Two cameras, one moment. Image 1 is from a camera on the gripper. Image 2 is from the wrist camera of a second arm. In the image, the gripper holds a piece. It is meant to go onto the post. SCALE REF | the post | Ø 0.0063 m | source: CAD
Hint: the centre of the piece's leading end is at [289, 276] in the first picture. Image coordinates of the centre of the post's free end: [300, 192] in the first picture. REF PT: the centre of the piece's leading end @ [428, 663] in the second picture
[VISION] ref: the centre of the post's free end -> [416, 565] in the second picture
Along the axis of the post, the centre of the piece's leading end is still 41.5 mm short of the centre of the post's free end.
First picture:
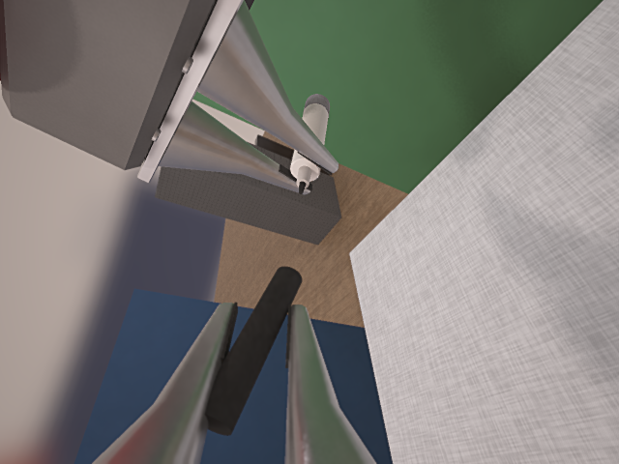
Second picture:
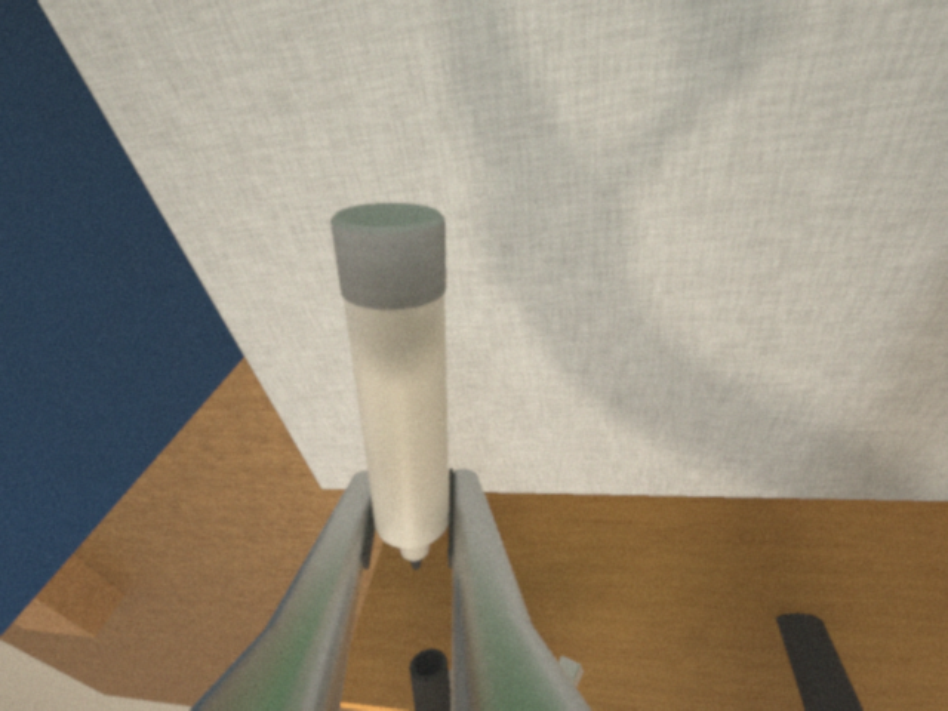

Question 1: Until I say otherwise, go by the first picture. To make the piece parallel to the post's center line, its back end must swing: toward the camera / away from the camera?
away
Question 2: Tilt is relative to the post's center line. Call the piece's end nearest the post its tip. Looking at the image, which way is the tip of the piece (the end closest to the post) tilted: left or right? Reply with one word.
right
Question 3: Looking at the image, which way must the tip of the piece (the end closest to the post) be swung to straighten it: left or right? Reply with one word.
left
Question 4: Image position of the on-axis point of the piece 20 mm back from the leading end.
[266, 320]
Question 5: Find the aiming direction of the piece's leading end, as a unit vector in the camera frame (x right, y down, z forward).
[0.30, -0.59, 0.75]
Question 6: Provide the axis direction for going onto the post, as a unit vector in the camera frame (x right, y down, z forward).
[0.12, -0.80, 0.59]
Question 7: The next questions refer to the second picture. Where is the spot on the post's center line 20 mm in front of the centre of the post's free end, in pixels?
[420, 620]
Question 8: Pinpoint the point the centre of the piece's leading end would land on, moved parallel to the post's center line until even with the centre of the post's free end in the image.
[421, 560]
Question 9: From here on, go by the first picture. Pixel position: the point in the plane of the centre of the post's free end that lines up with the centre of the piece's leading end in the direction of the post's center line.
[304, 193]
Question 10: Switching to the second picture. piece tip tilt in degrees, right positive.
-2
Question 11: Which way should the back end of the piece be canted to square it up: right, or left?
It should be canted left.
